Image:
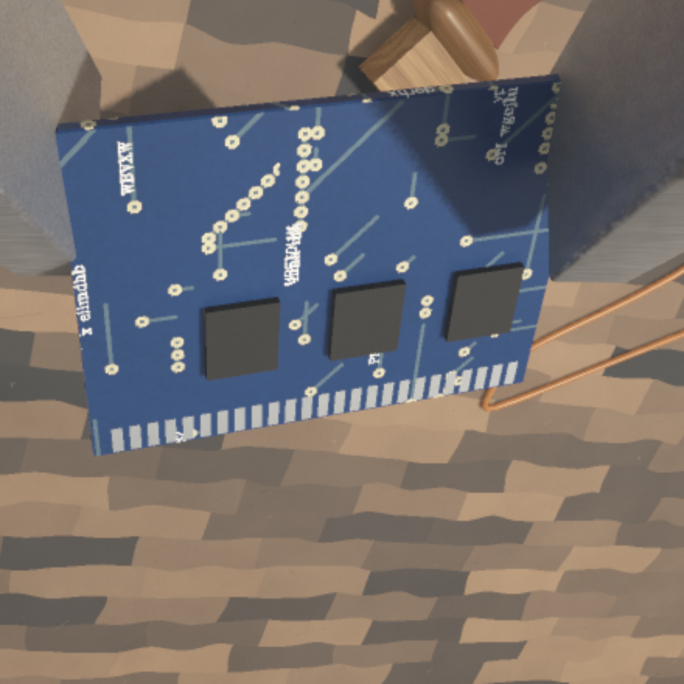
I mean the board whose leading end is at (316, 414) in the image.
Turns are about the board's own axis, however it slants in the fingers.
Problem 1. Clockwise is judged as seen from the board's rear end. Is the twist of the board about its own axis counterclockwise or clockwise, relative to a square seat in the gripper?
Counterclockwise
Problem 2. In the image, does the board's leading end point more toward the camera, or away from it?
Away
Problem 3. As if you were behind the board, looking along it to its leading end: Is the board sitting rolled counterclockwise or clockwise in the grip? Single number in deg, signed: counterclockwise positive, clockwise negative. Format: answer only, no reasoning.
17
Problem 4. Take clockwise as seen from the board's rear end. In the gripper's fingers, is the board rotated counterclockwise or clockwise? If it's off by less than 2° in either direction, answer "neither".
Counterclockwise
